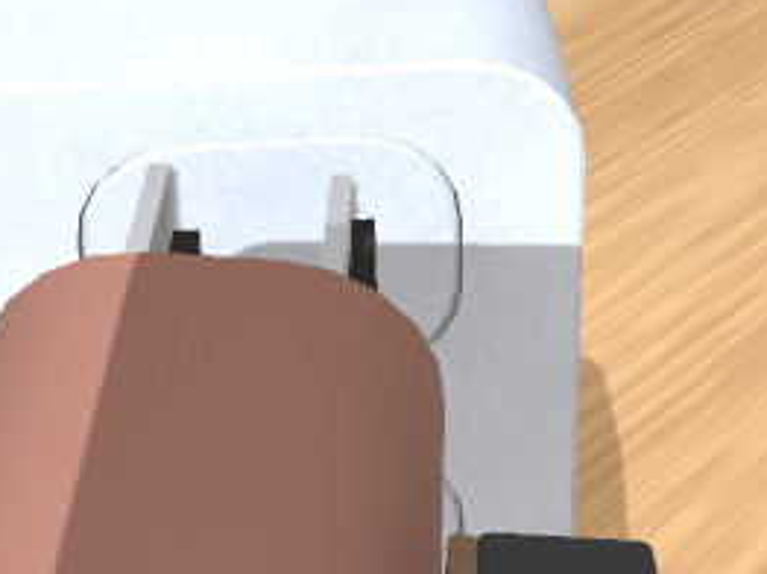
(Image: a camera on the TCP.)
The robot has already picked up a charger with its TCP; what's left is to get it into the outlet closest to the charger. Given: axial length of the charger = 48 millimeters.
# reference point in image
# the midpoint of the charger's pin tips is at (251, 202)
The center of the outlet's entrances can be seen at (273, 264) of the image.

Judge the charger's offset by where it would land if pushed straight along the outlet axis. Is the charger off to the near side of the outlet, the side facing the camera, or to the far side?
near
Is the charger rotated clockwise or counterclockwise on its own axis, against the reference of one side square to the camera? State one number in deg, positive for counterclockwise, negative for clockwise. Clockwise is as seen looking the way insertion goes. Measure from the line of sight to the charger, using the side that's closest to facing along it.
9
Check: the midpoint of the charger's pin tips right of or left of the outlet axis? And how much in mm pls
Left, 1.6 mm
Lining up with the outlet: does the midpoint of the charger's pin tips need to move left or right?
Right
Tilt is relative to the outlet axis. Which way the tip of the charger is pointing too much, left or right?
It points too much to the right.
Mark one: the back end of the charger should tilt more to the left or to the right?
right
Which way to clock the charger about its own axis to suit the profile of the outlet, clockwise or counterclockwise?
Counterclockwise
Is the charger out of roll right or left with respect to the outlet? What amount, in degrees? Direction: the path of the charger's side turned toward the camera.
Right, 3 degrees
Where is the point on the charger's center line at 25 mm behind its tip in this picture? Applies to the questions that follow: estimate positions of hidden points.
(195, 500)
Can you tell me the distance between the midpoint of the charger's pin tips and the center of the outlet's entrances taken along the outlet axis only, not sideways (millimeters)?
2.1 mm
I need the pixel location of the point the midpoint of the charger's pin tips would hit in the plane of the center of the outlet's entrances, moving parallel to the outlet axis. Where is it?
(252, 182)
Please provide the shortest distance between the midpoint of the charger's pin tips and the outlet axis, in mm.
7.6 mm
